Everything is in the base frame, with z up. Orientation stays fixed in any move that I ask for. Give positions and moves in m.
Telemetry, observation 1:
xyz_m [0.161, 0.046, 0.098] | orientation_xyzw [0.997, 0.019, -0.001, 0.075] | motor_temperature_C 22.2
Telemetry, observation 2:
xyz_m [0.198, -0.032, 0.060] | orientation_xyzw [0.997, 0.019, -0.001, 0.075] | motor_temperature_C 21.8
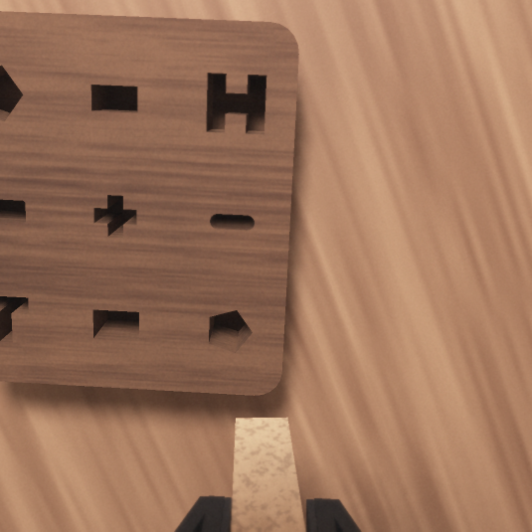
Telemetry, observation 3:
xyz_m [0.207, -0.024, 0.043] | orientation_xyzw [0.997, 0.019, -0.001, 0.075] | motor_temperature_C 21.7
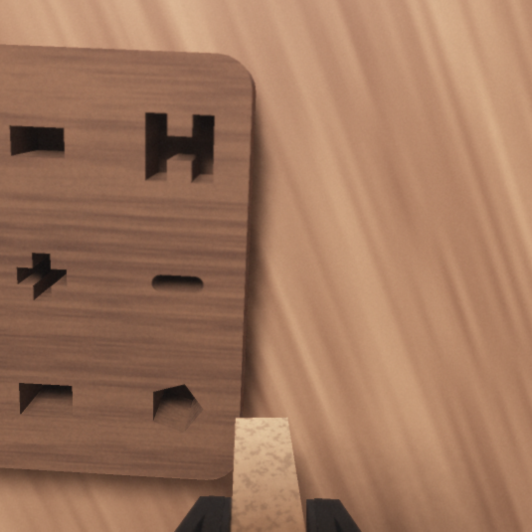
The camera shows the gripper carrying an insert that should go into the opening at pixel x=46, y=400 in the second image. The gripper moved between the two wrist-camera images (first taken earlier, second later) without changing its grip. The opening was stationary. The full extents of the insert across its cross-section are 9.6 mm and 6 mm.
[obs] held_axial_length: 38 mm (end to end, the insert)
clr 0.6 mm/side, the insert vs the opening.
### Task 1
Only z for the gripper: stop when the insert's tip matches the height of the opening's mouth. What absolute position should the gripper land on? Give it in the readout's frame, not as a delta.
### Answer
[0.207, -0.024, 0.036]
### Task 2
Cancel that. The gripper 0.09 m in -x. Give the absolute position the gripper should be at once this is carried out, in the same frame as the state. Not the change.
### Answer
[0.117, -0.024, 0.043]
